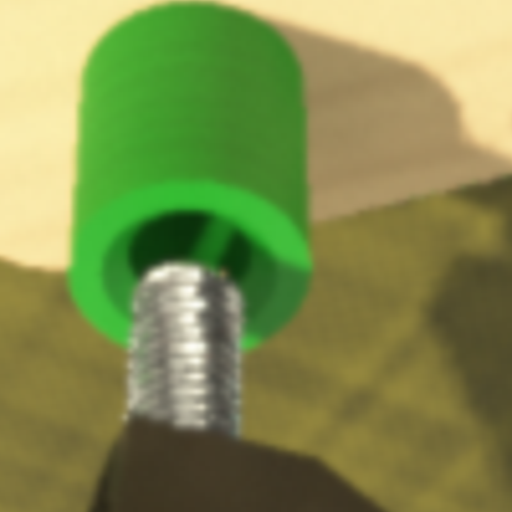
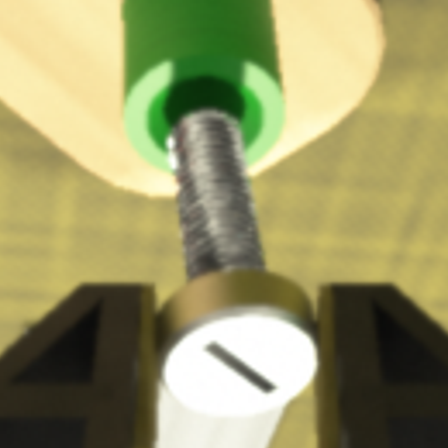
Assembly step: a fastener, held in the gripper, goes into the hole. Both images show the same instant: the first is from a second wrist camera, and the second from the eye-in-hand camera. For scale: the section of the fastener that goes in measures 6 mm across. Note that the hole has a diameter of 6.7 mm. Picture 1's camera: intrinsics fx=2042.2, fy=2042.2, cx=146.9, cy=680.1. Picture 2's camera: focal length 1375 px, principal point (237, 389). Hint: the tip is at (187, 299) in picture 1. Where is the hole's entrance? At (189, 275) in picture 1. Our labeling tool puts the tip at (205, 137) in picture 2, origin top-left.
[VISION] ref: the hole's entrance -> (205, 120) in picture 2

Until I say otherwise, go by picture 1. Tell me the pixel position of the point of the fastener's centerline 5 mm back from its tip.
(185, 372)
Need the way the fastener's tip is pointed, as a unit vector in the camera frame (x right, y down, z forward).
[0.04, -0.85, 0.53]
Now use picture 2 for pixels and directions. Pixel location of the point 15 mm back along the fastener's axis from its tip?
(226, 275)
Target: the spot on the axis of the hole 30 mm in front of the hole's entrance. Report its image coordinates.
(226, 420)
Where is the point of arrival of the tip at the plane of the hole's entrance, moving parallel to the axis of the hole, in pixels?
(204, 121)
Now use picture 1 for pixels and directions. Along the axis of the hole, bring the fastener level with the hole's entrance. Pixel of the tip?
(188, 273)
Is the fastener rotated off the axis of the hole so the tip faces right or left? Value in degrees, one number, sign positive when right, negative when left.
1
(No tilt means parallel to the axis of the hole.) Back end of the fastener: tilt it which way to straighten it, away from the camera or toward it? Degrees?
Toward the camera, 3°
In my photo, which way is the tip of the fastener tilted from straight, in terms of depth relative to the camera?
Toward the camera
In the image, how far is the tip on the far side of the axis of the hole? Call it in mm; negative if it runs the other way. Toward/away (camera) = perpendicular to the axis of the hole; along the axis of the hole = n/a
-0.1
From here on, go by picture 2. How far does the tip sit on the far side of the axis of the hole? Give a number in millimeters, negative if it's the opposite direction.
0.1
